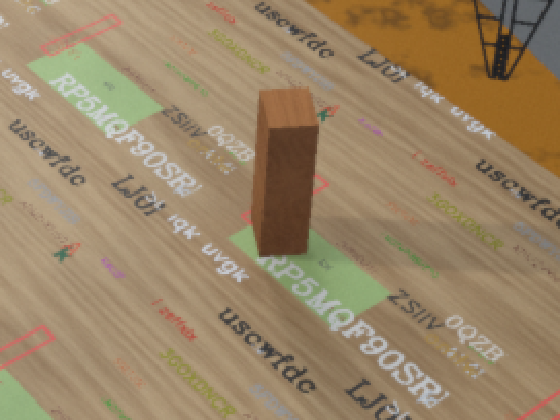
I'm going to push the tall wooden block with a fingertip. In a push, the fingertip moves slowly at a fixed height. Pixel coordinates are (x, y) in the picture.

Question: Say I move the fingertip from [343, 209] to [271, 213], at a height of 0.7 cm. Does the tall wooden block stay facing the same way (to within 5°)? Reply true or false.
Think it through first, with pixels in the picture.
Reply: In the picture, it goes mostly left.
The center of mass is at [283, 173]. Projected to the push's height, it's at [279, 225].
The push's line passes above the center of mass.
Pushing left, above the center of mass, turns it counterclockwise.
Answer: false
